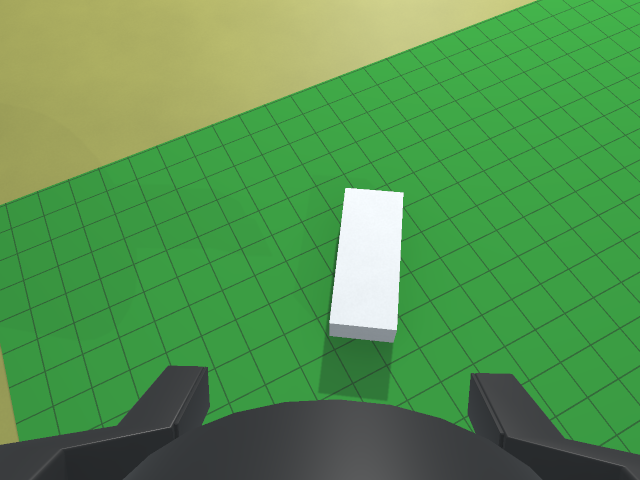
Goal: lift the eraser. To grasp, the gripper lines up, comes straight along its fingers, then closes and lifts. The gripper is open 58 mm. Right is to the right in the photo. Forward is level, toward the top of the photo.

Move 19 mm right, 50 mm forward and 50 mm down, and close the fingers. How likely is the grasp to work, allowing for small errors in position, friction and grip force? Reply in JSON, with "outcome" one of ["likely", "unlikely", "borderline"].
{"outcome": "likely"}
